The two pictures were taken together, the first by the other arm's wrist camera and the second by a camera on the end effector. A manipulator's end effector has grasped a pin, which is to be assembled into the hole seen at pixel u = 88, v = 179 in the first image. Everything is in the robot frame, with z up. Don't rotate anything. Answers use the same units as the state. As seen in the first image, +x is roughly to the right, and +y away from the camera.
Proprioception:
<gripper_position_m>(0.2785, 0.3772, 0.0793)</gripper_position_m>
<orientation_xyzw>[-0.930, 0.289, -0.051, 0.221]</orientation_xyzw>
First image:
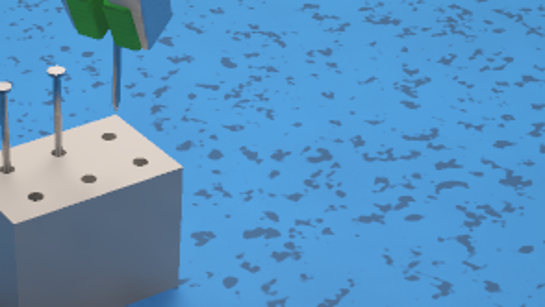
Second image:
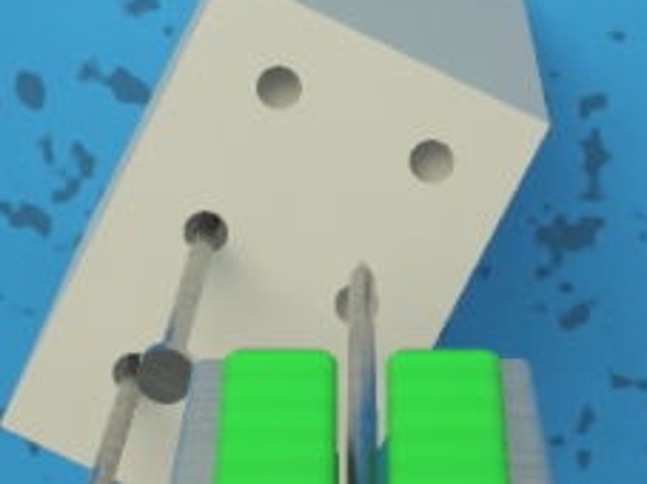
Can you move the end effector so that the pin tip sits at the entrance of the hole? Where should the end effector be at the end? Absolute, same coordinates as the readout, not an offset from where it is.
(0.2712, 0.3681, 0.0646)
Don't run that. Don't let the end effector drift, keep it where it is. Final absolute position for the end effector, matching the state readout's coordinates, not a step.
(0.2785, 0.3772, 0.0793)
